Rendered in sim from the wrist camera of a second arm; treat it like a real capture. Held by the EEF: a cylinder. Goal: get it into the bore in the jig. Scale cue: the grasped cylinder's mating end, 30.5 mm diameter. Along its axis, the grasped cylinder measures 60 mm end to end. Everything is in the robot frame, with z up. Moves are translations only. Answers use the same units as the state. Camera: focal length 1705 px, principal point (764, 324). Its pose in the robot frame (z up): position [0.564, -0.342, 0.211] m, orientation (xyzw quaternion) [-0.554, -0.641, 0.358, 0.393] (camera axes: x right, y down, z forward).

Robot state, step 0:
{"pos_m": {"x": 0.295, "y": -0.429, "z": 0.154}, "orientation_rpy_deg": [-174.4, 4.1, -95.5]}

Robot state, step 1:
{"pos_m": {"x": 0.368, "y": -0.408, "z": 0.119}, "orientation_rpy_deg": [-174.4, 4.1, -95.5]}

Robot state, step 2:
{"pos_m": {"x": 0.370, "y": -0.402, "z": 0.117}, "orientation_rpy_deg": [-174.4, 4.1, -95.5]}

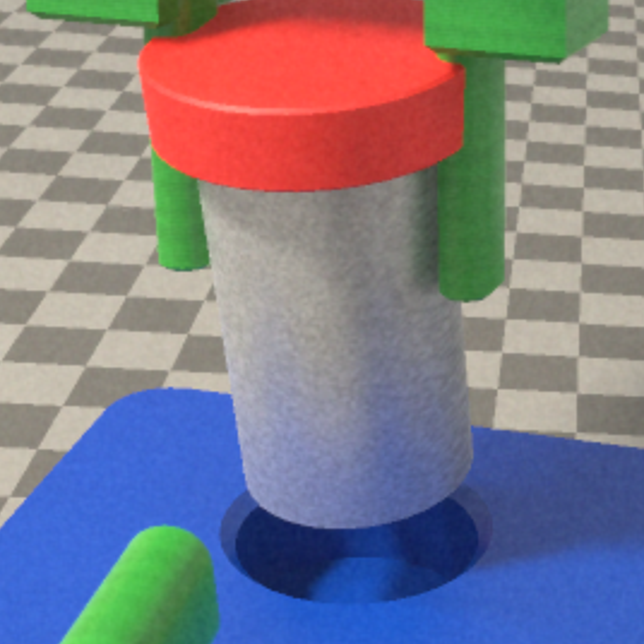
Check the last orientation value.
[-174.4, 4.1, -95.5]
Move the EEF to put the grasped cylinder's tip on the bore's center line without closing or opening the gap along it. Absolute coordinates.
{"x": 0.369, "y": -0.402, "z": 0.117}
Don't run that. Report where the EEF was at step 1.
{"x": 0.368, "y": -0.408, "z": 0.119}
